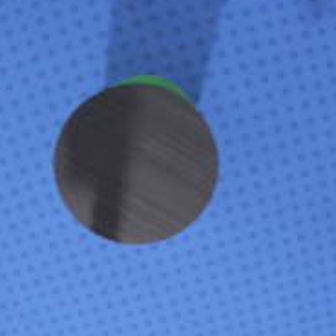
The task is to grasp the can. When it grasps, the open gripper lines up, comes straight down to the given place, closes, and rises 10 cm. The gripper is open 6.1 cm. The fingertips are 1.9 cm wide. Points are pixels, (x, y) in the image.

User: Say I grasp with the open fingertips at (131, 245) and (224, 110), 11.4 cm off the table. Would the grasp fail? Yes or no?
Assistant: No
